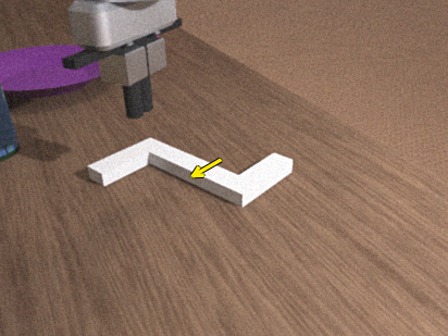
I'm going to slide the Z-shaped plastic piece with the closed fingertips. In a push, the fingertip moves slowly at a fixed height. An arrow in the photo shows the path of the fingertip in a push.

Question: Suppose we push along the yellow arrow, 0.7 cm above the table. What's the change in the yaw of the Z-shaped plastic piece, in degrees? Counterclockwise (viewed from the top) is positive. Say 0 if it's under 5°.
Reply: -17
